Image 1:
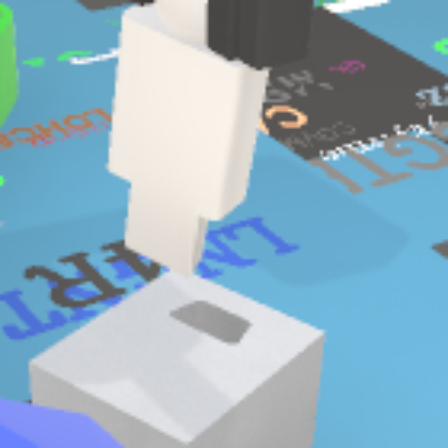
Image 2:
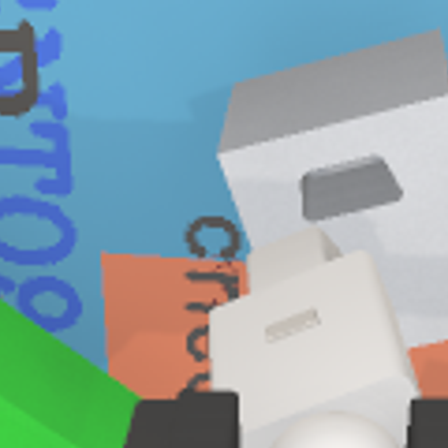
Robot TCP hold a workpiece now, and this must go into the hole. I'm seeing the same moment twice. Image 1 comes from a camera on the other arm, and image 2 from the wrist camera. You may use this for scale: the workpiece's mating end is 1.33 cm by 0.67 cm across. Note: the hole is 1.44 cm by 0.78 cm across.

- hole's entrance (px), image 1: [213, 320]
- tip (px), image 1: [166, 253]
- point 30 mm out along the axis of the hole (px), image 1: [219, 162]
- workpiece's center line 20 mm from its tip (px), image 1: [180, 150]
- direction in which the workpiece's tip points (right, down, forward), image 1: [-0.16, 0.71, 0.68]
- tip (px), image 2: [290, 257]
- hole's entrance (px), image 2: [347, 188]
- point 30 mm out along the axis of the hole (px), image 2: [346, 306]
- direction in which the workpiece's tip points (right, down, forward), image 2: [-0.11, -0.55, 0.83]
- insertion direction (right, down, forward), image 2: [0.02, -0.59, 0.81]
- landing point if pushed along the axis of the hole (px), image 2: [294, 217]
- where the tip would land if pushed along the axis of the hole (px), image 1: [165, 308]
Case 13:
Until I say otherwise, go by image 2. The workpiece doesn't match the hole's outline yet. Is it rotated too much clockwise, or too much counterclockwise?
It's rotated too much counterclockwise.
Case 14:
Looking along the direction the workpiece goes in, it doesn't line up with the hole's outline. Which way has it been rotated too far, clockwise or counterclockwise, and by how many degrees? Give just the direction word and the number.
counterclockwise 6
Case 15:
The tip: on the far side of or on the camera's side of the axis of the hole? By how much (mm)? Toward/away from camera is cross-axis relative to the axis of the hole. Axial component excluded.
5 mm to the far side
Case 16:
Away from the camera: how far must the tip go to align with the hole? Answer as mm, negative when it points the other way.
-5
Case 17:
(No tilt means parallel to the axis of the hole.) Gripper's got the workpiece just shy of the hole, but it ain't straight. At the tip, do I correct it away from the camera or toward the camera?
Toward
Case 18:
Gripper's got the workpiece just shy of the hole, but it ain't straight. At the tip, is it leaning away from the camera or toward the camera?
Away
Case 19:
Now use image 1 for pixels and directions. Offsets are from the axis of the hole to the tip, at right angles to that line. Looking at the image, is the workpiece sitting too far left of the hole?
Yes
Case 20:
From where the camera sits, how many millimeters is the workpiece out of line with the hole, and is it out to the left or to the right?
8 mm, to the left
